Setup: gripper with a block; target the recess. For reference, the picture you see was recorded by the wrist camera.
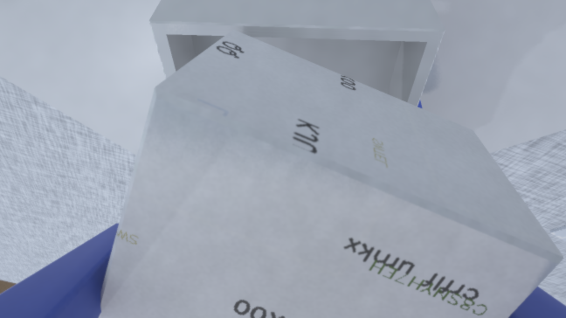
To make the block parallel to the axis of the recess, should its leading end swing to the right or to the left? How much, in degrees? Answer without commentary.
Left, 6°

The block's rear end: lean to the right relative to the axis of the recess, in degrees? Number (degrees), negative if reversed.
-6

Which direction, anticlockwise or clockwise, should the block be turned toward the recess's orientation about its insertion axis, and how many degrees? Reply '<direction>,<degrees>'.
anticlockwise,19

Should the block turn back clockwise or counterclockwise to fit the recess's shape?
counterclockwise

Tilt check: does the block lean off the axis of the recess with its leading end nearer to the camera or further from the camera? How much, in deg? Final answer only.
Further, 22°

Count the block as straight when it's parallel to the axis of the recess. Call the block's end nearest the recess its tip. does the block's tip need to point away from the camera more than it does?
no

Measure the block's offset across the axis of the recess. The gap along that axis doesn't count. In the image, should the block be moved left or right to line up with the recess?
Left

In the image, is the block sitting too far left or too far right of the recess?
Right

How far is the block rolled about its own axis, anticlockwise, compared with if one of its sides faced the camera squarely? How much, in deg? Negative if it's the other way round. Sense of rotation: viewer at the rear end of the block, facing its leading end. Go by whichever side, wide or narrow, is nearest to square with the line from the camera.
-14

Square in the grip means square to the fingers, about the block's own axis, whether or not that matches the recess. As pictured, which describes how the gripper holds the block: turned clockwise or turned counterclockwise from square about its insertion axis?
It's held turned clockwise from square.

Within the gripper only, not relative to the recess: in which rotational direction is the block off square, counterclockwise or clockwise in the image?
Clockwise
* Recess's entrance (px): [293, 124]
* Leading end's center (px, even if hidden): [305, 176]
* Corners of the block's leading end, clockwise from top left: [236, 33], [466, 129], [359, 290], [175, 214]
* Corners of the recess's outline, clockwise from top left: [166, 34], [427, 41], [379, 185], [204, 179]
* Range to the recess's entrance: 10.3 cm
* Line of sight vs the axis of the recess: 49°
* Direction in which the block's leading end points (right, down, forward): [0.13, -0.34, 0.93]
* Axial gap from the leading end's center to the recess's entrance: 17.1 mm
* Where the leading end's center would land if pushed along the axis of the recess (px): [304, 124]
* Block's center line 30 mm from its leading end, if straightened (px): [305, 314]
